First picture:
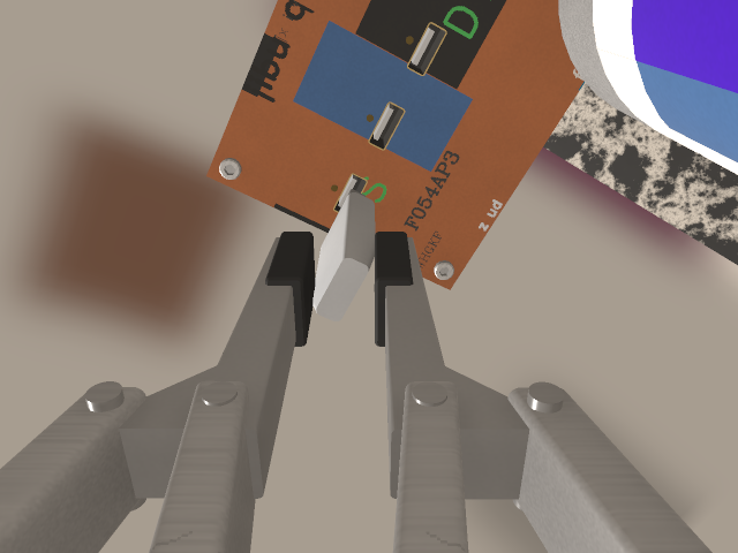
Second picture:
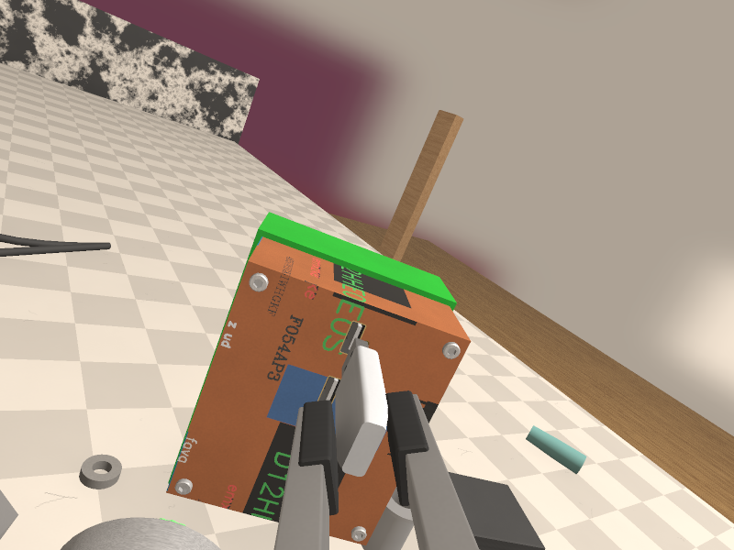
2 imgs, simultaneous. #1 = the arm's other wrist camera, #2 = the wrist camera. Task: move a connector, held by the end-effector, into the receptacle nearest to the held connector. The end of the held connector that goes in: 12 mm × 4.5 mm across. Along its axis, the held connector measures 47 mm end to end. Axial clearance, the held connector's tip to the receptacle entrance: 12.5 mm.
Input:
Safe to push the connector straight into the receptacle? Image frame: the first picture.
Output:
Yes. It's lined up and straight, so slide it straight in.

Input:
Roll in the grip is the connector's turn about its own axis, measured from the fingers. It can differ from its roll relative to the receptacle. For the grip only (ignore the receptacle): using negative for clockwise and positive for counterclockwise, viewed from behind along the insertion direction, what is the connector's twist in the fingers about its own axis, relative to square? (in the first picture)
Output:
-27°

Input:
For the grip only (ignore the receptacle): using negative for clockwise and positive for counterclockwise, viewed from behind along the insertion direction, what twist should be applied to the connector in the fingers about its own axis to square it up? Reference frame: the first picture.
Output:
27°
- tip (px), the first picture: [348, 210]
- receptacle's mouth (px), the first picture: [350, 195]
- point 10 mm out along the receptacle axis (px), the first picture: [349, 207]
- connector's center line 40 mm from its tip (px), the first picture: [343, 274]
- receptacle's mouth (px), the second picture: [352, 338]
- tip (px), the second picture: [354, 355]
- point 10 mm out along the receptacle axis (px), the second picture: [353, 351]
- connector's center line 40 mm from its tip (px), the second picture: [361, 430]
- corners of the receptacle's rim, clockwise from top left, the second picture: [353, 321], [365, 325], [352, 355], [339, 351]
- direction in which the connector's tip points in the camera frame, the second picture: [-0.07, -0.31, 0.95]
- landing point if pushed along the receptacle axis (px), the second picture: [352, 338]
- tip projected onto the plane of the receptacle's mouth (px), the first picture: [350, 195]
